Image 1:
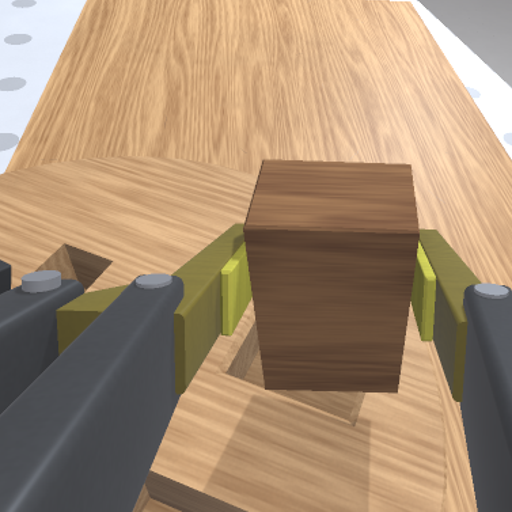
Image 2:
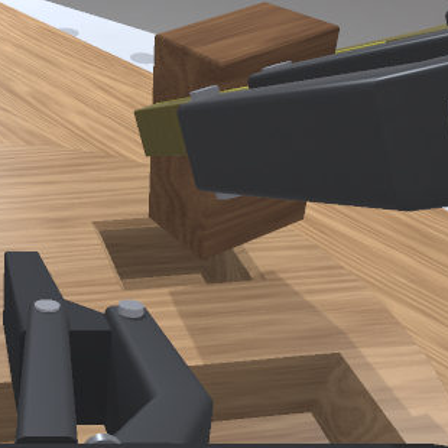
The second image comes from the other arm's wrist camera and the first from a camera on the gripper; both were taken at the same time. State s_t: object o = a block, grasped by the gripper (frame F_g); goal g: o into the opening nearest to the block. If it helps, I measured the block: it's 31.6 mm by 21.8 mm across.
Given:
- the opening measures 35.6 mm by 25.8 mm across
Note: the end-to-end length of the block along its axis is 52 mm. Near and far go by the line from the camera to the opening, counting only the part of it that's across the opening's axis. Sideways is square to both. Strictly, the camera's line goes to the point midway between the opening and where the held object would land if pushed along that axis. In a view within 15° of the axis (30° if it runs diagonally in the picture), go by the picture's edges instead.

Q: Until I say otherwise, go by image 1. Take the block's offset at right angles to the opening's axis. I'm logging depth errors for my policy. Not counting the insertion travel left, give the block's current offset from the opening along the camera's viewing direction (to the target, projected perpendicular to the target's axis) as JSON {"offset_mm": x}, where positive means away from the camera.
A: {"offset_mm": -7.0}
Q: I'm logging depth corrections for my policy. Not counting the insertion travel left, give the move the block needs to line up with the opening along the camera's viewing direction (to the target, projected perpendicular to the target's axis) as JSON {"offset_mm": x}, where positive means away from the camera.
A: {"offset_mm": 7.0}
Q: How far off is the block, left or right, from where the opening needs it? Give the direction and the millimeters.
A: 7.8 mm right
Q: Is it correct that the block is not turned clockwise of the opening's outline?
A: Yes
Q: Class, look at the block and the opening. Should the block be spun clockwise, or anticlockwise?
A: clockwise
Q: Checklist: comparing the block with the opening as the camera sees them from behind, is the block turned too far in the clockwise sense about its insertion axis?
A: No
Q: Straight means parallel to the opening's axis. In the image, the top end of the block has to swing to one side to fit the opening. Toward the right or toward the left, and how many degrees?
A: Toward the right, 6.0°
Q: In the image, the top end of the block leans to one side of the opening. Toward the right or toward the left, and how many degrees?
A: Toward the left, 6.0°
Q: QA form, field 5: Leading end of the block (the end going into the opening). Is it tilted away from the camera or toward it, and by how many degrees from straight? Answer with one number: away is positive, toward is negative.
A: -4.3°
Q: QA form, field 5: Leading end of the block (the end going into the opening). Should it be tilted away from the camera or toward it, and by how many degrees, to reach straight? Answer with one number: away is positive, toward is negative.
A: 4.3°
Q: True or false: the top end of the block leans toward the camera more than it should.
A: False
